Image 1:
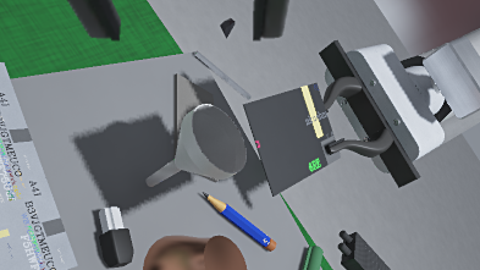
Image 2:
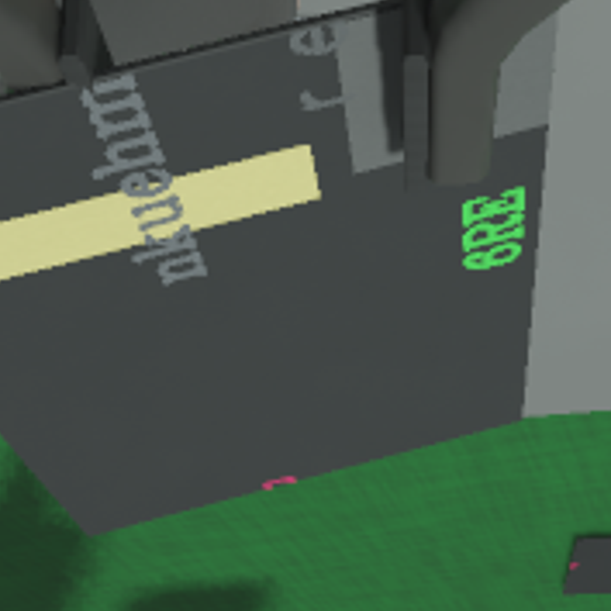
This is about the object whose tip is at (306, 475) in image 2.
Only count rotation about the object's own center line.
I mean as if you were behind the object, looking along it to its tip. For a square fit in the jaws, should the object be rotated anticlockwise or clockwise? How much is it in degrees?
15 deg clockwise
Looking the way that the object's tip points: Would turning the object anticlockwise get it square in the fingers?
no
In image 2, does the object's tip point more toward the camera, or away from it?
away
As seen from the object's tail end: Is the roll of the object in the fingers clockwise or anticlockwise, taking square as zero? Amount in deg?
15 deg anticlockwise
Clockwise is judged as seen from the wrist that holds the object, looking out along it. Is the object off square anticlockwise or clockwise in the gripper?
anticlockwise
